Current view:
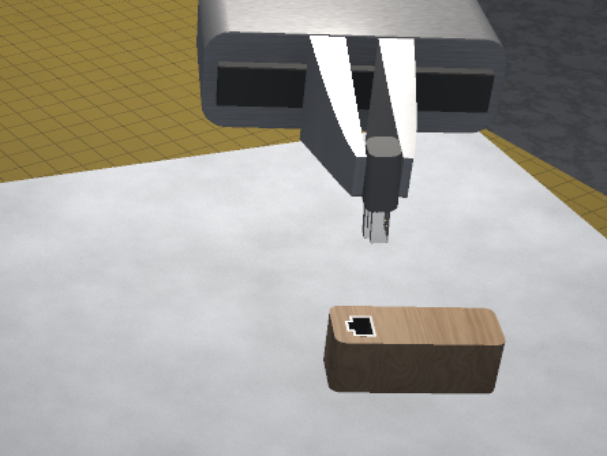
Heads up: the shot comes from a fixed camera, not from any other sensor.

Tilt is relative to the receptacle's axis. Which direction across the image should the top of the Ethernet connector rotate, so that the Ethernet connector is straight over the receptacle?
Right
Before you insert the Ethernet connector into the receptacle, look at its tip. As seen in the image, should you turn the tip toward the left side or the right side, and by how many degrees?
The left side, 3 degrees
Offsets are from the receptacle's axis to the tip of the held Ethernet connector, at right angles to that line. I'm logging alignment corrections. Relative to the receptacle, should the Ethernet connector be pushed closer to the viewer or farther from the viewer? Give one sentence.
It should be pushed farther from the viewer.
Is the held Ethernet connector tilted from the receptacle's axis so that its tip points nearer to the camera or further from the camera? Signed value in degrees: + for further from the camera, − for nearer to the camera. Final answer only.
5
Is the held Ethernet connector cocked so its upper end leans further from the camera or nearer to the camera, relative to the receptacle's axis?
Nearer
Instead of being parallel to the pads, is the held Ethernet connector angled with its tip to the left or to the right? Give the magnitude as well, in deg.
4° right
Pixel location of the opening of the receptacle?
(362, 326)
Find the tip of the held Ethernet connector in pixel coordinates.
(377, 234)
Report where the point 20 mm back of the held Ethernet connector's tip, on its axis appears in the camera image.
(380, 190)
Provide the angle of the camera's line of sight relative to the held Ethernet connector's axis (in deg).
55
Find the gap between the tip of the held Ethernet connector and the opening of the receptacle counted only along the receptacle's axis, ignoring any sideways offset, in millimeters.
44.3
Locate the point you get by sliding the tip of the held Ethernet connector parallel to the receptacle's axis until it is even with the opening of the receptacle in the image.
(363, 329)
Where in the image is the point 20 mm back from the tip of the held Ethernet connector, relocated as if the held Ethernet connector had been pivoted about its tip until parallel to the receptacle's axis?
(383, 188)
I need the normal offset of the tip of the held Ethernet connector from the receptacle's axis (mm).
2.1
